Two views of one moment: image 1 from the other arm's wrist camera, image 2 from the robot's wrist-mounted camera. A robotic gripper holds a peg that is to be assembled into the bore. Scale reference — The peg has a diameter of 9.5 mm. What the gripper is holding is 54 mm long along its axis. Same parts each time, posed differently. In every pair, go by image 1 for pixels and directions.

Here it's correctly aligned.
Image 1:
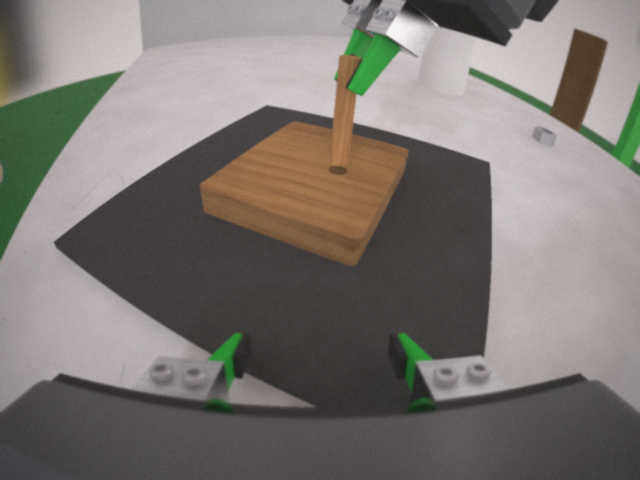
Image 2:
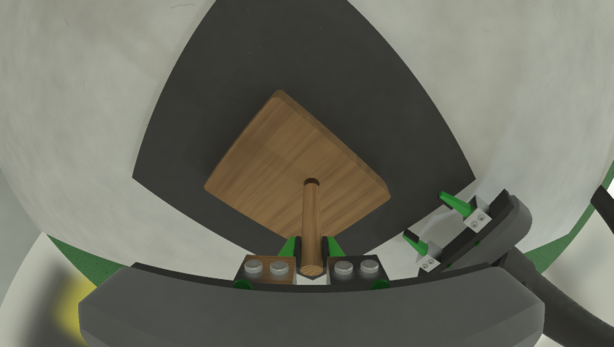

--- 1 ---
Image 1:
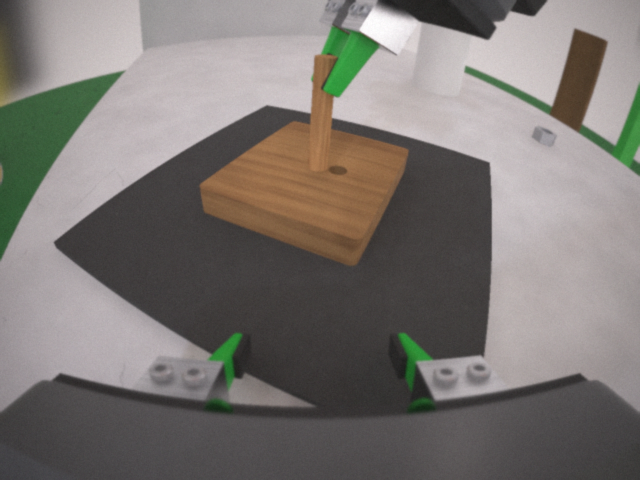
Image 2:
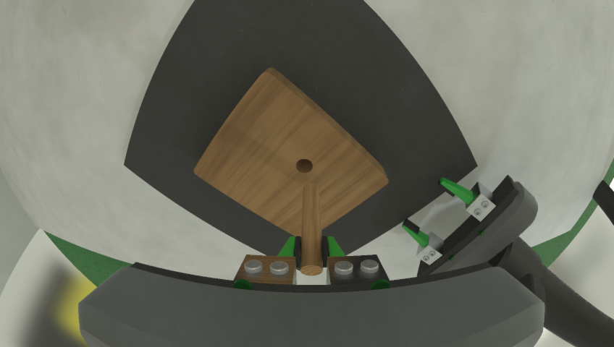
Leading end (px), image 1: (317, 166)
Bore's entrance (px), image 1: (337, 170)

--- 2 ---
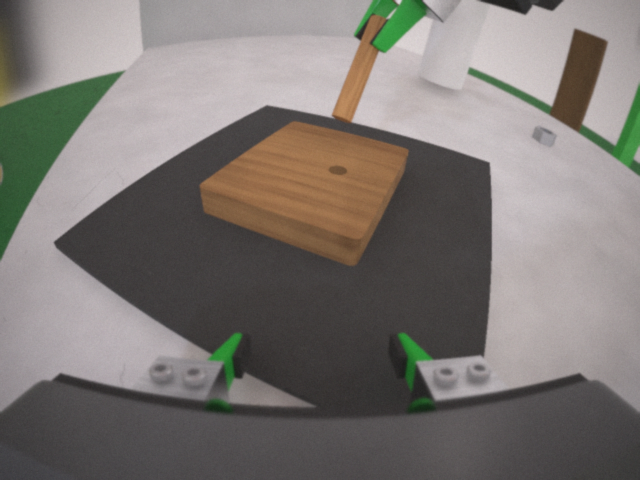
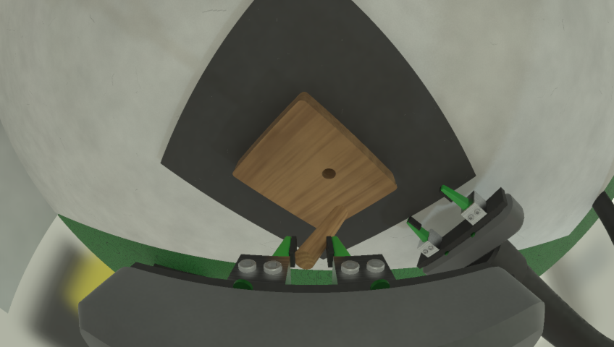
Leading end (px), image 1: (341, 119)
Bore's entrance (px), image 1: (337, 170)
